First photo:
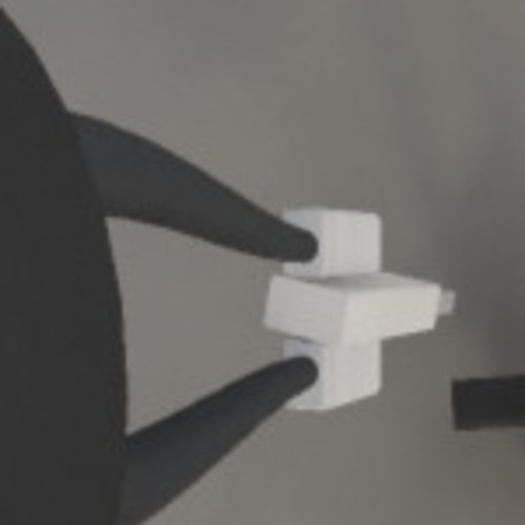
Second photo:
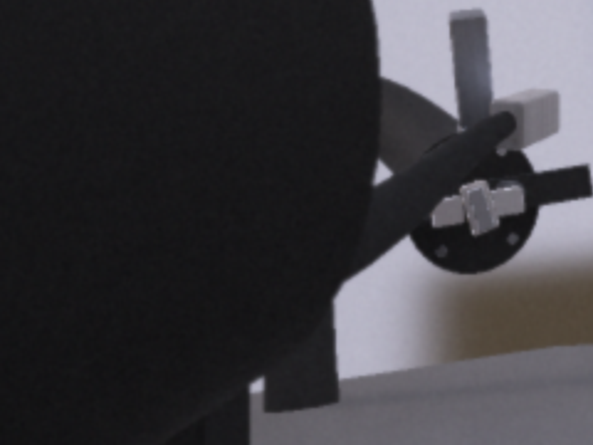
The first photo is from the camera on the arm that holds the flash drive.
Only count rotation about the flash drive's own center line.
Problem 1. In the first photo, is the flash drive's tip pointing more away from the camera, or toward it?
Away
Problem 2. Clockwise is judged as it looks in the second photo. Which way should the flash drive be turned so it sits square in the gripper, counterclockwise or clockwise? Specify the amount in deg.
Clockwise, 11 degrees
